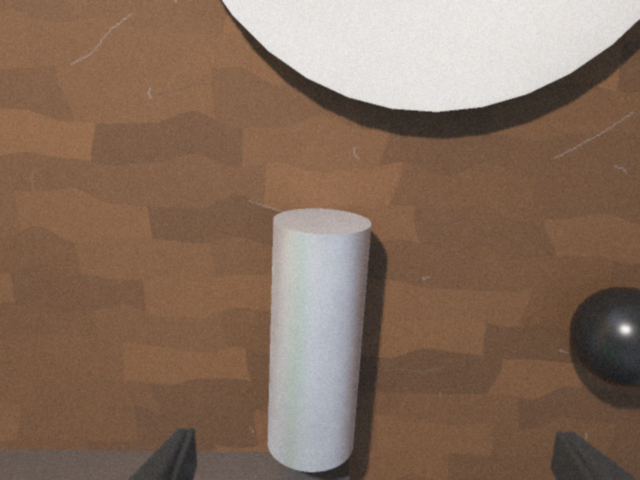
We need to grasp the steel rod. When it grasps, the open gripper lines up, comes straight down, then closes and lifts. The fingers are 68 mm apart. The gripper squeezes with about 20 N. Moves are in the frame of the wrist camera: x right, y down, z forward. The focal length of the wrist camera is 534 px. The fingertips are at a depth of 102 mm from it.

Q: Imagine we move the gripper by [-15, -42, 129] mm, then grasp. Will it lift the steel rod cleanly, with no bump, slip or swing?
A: No

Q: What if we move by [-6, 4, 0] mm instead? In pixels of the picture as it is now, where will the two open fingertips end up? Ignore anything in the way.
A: [165, 469] and [521, 472]
